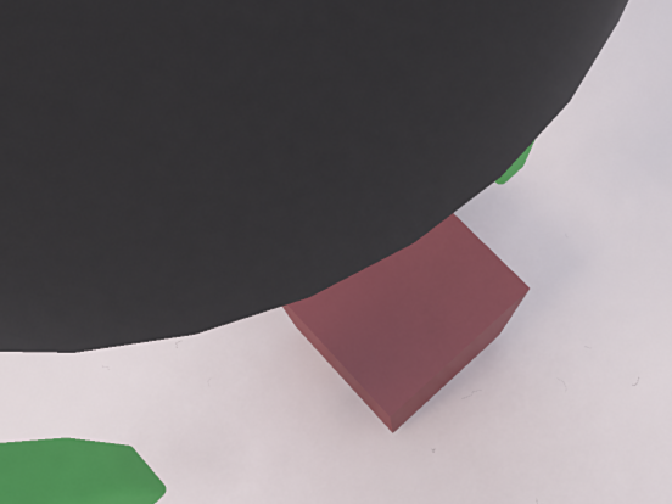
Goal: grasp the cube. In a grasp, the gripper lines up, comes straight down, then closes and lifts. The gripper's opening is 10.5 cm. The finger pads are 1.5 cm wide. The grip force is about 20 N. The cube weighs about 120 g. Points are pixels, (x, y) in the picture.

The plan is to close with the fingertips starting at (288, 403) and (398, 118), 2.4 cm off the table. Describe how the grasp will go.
It slips out as the fingers close.
